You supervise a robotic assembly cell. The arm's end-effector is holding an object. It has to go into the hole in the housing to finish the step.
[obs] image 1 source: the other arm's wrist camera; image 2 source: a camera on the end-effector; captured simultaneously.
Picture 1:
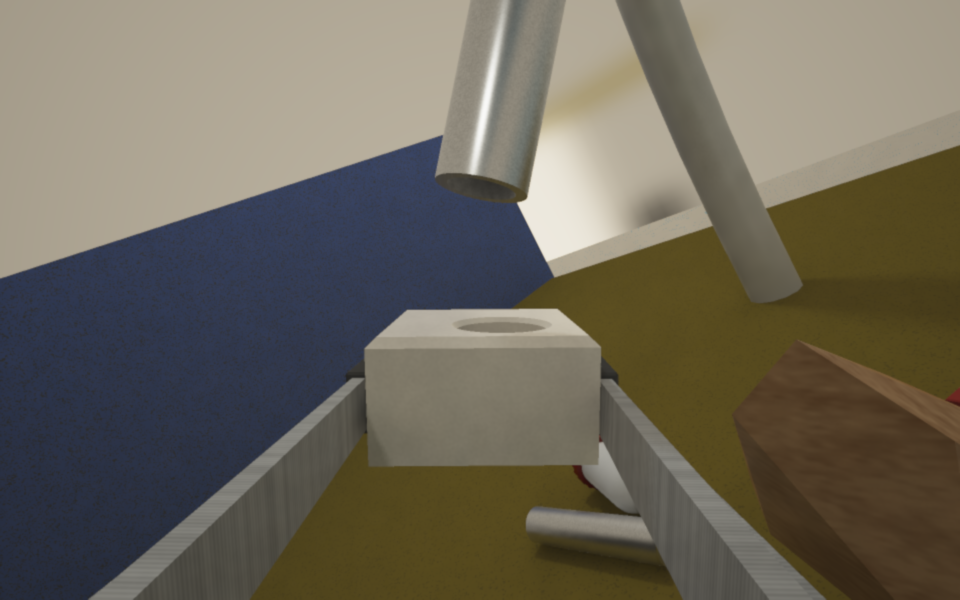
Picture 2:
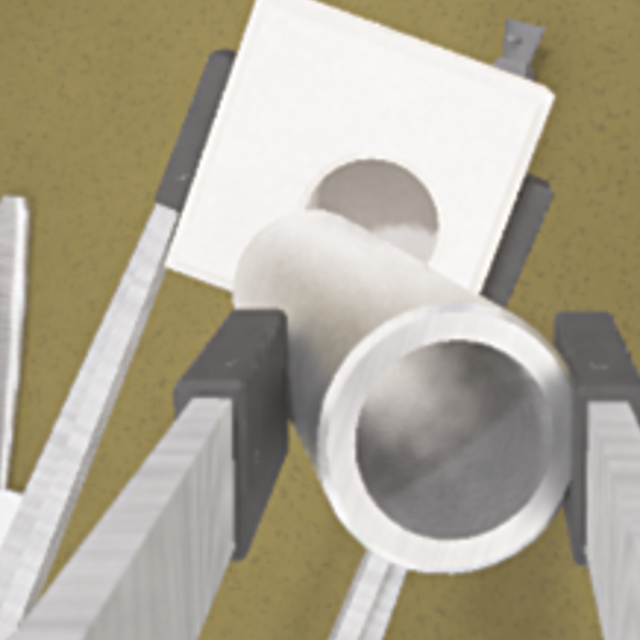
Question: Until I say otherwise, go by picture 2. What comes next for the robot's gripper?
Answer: Swing the object's rear end 14 deg left and 3 deg down in the image, pivoting on its tip. Shift the object 5.9 mm right and 3.2 mm up in the image. Then slide it straight in.
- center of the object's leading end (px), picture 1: (481, 189)
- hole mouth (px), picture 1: (501, 324)
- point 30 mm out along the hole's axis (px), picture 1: (501, 190)
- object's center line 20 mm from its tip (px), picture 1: (499, 97)
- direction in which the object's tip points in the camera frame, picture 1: [-0.19, 0.98, -0.02]
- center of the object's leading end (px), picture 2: (310, 287)
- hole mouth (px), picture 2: (370, 227)
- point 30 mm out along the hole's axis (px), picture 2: (355, 263)
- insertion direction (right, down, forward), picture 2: [0.04, -0.13, 0.99]
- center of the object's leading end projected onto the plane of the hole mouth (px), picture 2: (331, 248)
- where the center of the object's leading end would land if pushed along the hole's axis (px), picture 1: (482, 327)
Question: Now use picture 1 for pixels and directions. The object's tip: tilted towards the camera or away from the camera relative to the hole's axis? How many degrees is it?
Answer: 8 deg towards
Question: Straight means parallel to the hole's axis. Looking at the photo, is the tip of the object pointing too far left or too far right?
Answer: It's pointing too far left.
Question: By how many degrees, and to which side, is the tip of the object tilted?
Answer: 11° to the left
